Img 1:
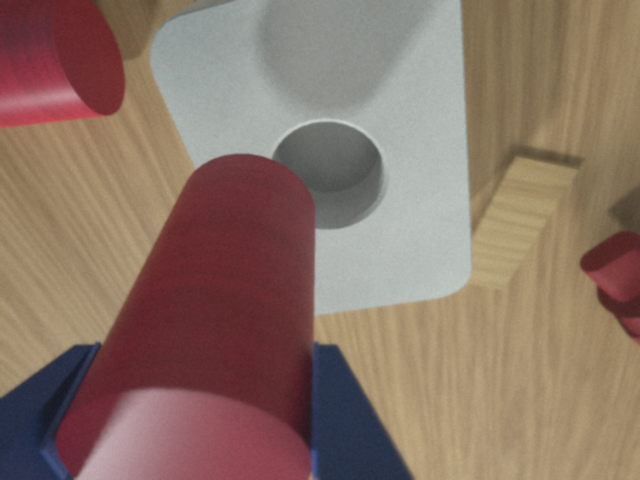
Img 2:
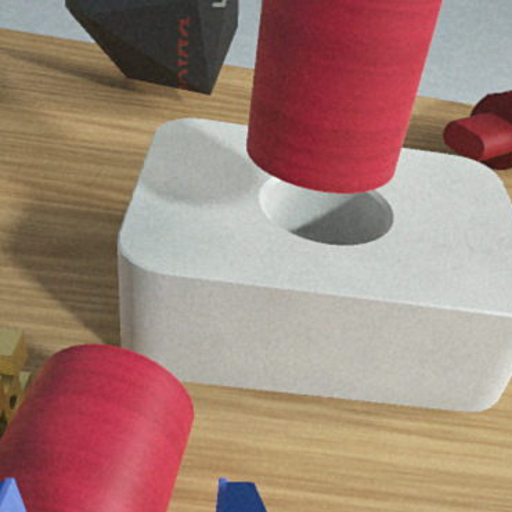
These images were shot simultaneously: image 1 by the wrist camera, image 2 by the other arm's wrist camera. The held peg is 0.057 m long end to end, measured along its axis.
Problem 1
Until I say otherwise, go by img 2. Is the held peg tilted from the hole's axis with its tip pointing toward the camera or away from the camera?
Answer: toward
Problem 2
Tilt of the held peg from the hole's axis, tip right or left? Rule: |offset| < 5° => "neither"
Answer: neither
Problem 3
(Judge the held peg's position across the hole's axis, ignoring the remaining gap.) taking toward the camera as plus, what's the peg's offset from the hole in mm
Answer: +17 mm
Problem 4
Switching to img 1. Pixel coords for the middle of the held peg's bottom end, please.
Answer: (248, 215)
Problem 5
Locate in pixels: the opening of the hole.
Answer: (326, 178)
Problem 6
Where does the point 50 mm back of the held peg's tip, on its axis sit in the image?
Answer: (200, 413)
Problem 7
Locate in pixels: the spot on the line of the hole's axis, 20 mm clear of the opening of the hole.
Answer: (324, 220)
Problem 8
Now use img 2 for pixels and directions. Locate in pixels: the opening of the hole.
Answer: (326, 204)
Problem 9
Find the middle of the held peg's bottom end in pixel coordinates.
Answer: (321, 155)
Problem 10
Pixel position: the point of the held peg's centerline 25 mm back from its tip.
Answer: (345, 27)
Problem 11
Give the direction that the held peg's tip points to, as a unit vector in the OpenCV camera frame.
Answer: [-0.14, 0.75, 0.64]
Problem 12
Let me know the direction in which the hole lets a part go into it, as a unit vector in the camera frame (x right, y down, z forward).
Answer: [-0.15, 0.73, 0.67]
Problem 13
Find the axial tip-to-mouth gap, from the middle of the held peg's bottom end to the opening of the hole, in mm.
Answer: 21 mm
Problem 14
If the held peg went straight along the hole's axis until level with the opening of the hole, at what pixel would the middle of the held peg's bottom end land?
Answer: (303, 240)
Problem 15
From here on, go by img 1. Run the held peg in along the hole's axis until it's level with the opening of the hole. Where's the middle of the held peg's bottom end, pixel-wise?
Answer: (261, 171)
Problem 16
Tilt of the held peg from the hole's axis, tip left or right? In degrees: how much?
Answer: left, 1.9°
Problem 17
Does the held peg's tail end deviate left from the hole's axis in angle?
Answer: no
